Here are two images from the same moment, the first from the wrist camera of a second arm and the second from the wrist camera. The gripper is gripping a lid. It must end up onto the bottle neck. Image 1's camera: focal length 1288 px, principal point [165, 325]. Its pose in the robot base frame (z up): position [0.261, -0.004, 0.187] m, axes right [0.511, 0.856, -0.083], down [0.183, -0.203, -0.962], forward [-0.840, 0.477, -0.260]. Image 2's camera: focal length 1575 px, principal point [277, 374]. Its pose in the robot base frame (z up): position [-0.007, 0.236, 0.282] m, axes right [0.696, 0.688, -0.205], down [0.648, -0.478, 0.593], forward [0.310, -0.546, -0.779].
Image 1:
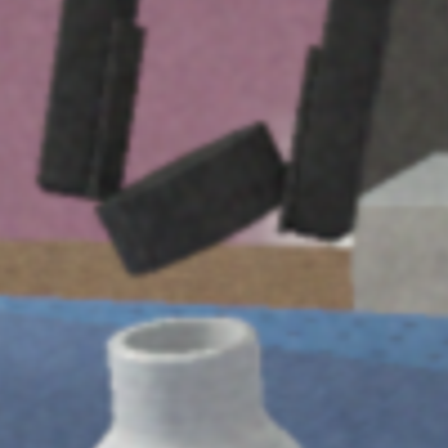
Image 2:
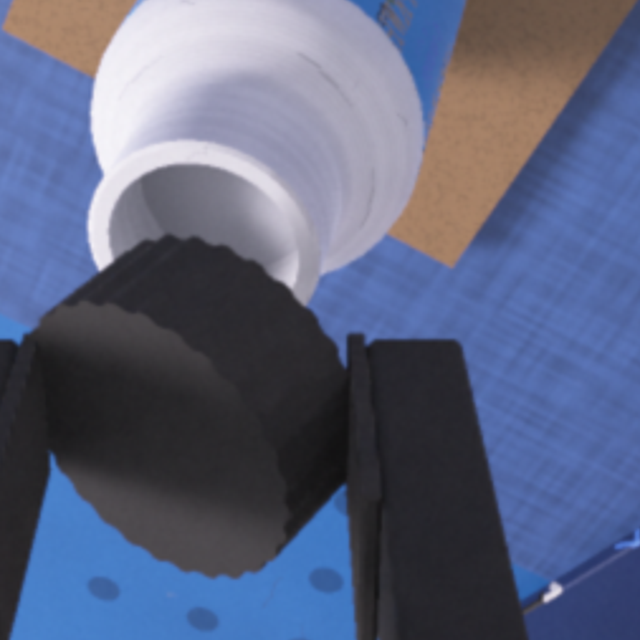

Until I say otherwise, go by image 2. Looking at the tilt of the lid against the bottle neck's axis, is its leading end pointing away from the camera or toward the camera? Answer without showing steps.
toward
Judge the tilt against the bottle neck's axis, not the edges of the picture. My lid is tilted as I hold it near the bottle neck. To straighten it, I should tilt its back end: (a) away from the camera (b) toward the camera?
b
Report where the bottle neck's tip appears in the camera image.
[202, 249]
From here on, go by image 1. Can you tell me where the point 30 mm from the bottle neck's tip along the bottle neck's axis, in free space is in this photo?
[171, 193]
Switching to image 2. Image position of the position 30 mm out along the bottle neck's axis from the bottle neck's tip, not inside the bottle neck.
[139, 387]
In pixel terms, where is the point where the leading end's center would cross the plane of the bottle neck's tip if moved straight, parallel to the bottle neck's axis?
[267, 273]
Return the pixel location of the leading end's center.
[227, 374]
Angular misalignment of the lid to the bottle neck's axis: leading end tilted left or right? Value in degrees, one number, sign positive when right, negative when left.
20.1
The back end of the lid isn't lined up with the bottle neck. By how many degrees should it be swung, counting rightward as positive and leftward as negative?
+20.1°
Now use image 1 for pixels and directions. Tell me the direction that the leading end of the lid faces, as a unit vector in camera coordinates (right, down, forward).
[0.46, 0.87, 0.18]
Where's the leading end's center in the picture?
[212, 232]
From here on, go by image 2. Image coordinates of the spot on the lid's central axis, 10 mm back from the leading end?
[177, 421]
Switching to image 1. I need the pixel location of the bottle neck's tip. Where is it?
[182, 336]
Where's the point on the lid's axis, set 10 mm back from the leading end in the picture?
[190, 187]
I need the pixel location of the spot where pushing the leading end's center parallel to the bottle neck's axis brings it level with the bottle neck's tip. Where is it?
[220, 339]
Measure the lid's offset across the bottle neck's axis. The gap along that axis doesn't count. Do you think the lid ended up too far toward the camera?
Yes
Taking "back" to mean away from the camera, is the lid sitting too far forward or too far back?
too far forward
